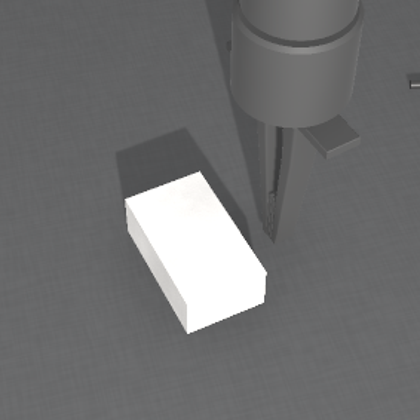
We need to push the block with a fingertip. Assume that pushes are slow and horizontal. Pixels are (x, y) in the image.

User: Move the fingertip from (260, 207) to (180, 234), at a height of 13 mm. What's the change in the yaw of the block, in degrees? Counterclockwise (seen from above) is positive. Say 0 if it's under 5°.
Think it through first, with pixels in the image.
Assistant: In the image, it goes mostly left.
The center of mass is at (193, 250).
The push's line passes above the center of mass.
Pushing left, above the center of mass, turns it counterclockwise.
Answer: 26
